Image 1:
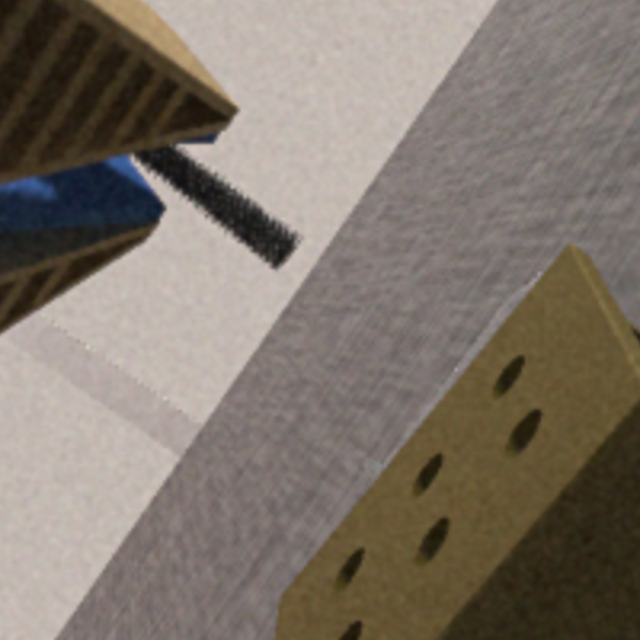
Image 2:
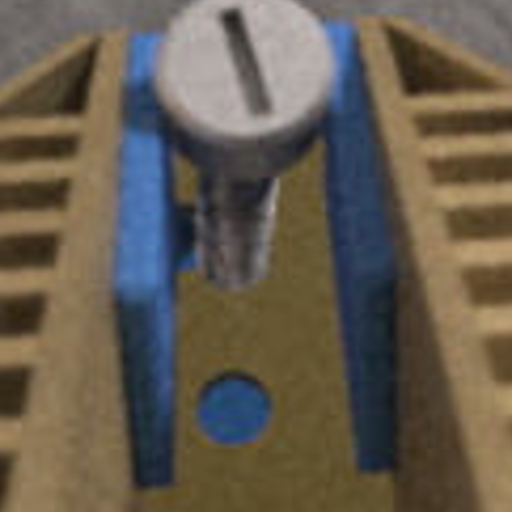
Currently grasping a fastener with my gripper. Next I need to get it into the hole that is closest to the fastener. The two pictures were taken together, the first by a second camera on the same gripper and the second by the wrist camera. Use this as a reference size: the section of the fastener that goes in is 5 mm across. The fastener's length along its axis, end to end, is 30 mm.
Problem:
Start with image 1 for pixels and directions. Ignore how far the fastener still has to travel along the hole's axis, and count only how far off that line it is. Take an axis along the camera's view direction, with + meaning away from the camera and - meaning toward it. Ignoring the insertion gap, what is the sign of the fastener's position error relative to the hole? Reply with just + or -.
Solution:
+
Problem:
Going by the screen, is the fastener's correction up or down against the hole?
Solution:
The correction is down on the screen.
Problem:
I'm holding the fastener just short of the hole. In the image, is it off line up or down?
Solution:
up
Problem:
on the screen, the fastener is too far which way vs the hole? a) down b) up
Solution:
b
